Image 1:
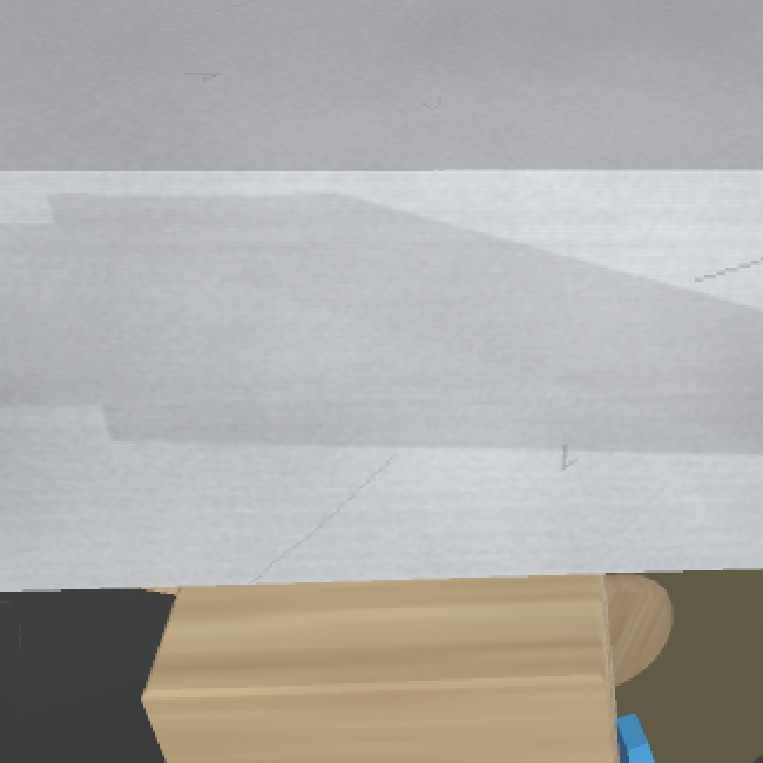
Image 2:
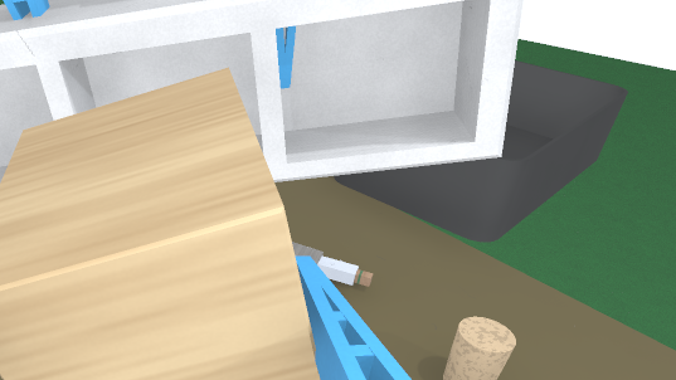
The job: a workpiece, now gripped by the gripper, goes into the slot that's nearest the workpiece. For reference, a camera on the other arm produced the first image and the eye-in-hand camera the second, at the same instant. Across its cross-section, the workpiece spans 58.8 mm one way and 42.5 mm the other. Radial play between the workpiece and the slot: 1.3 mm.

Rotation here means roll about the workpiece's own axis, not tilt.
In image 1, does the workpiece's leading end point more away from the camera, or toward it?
toward
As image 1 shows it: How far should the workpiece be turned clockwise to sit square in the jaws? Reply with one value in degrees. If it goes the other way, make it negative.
-17
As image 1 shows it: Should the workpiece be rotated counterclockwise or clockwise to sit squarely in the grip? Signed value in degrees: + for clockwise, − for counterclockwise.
-17
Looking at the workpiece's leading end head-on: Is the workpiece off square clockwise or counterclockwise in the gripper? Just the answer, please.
clockwise
